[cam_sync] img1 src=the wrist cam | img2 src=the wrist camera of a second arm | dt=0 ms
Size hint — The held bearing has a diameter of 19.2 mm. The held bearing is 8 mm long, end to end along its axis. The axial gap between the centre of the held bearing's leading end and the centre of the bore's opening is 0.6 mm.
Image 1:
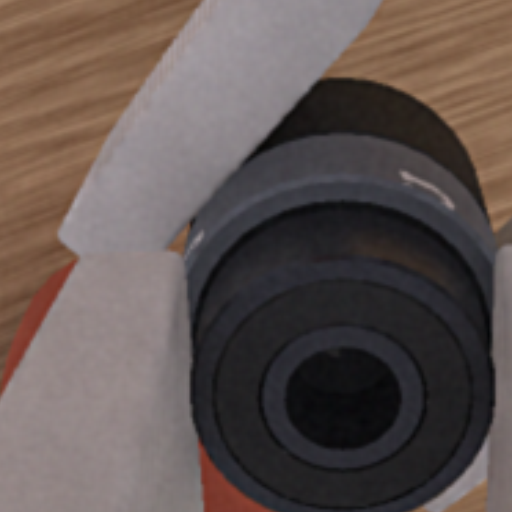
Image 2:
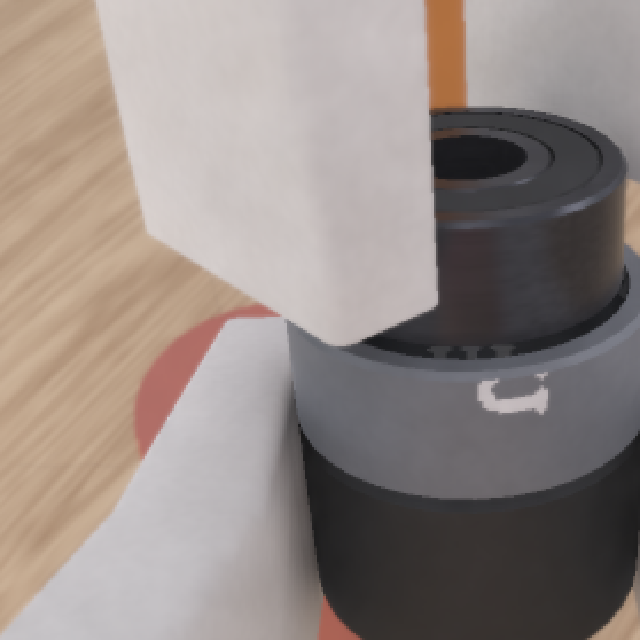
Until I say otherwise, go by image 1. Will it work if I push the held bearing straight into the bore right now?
Yes. It's lined up and straight, so guide it straight in.
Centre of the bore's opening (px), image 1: x=341, y=341
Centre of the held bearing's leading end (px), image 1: x=341, y=345
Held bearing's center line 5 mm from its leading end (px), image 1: x=342, y=380
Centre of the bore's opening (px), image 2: x=469, y=276
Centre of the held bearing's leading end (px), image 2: x=469, y=268
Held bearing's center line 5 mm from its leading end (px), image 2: x=467, y=195
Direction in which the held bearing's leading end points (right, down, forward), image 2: [0.01, 0.82, 0.57]
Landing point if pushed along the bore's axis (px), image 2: x=469, y=276
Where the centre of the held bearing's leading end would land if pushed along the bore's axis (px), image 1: x=341, y=341

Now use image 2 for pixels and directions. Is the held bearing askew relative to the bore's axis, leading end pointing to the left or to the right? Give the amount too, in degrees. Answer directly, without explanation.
0°

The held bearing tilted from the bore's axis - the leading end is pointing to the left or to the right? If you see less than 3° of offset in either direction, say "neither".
neither
